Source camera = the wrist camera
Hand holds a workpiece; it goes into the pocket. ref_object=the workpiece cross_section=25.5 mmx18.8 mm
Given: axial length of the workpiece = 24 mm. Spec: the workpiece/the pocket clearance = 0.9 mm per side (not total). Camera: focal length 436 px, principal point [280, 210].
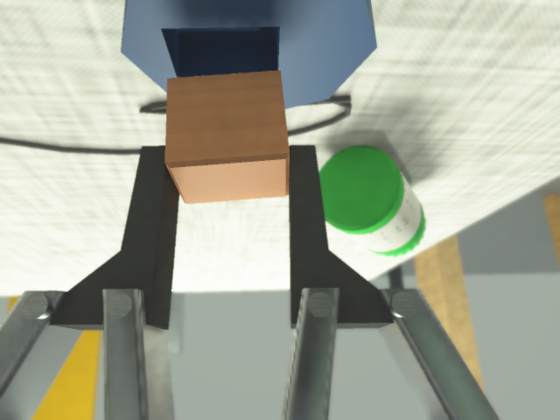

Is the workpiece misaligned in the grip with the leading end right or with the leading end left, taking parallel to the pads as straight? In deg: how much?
Left, 5°
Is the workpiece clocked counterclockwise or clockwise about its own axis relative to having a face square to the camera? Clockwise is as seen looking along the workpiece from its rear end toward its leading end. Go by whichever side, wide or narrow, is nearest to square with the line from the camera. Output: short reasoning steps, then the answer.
Across its leading end, its midline runs from [180, 102] to [276, 95]
Square to the camera, that would run from [179, 99] to [276, 97]
So it's rolled about 5° counterclockwise
So: Counterclockwise
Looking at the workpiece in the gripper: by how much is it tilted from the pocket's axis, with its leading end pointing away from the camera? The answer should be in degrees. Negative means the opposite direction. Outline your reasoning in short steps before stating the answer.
Leading end at [228, 98]
20 mm back along its center line: [231, 169]
If it were straight, that would be at [229, 173]
The difference has a component of 4.0 px towards the camera
At about 1.78 px/mm, that's 4.0 / 1.78 = 2.2 mm
Its rear end leans asin(2.2 / 20) = 6° that way, so its leading end points away from the camera
So: 6
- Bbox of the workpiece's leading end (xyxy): [172, 70, 277, 123]
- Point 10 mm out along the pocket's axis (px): [224, 90]
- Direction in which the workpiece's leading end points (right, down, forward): [-0.09, -0.90, 0.42]
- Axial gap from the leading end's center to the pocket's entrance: 11.9 mm
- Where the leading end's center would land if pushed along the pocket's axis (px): [228, 58]
